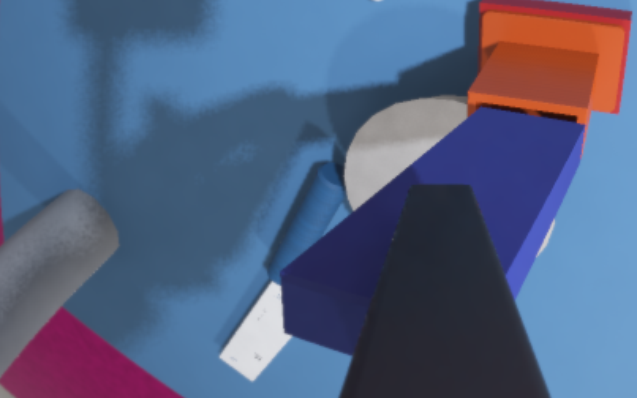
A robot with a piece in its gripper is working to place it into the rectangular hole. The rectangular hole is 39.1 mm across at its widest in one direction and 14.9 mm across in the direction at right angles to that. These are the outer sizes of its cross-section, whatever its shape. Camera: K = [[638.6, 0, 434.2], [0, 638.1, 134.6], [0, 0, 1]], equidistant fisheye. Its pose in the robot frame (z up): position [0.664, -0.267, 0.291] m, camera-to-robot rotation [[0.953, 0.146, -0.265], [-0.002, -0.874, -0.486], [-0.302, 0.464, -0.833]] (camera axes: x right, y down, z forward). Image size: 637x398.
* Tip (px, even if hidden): (530, 133)
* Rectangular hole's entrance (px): (524, 126)
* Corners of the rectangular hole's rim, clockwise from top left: (475, 101), (577, 115), (573, 150), (474, 135)
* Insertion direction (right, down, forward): [0.30, -0.46, 0.83]
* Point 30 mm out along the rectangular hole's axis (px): (508, 165)
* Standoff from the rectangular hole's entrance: 10.5 mm
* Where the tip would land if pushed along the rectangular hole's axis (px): (535, 120)
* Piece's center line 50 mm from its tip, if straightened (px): (501, 211)
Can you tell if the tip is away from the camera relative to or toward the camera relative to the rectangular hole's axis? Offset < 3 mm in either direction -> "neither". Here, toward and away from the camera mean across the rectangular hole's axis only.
Toward
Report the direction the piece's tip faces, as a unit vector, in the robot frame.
[0.06, -0.19, -0.98]
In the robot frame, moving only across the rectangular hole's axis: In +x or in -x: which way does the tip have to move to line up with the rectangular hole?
-x
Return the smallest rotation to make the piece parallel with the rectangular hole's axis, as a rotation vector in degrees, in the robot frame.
[11, 3, 0]
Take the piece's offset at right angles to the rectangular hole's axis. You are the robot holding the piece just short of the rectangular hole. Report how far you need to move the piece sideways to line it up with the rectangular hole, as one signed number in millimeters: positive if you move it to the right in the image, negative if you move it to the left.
-3.1 mm
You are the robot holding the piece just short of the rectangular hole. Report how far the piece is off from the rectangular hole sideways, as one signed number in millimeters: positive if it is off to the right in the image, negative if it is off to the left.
+3.1 mm
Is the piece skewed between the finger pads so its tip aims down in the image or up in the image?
Down
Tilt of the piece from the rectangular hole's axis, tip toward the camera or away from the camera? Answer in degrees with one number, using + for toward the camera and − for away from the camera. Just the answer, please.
-10
